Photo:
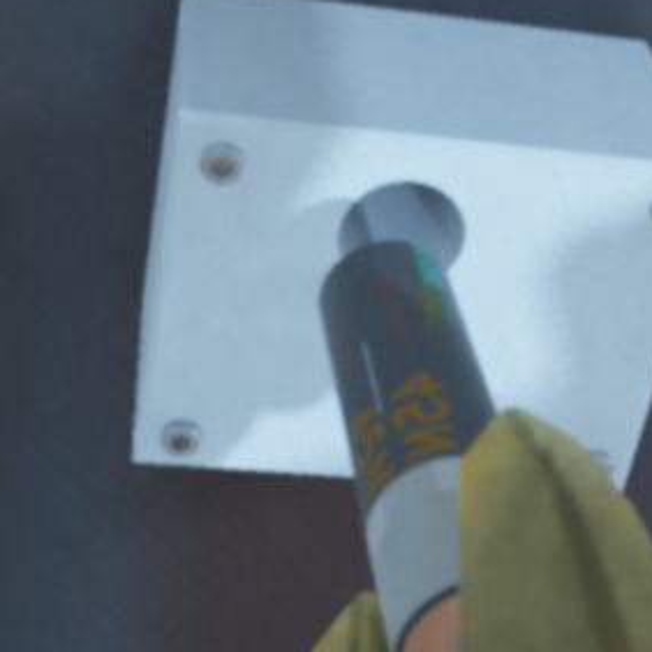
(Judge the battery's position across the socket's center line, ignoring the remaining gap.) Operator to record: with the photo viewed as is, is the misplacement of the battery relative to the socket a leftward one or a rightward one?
Leftward

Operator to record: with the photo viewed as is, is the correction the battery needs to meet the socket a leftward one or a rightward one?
Rightward

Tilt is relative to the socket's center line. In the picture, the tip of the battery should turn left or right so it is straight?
right

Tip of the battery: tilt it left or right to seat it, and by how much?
Right by 3.2°

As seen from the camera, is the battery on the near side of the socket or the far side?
near

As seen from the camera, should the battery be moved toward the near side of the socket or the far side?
far

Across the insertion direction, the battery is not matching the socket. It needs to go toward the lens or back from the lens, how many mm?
Back from the lens, 5 mm.
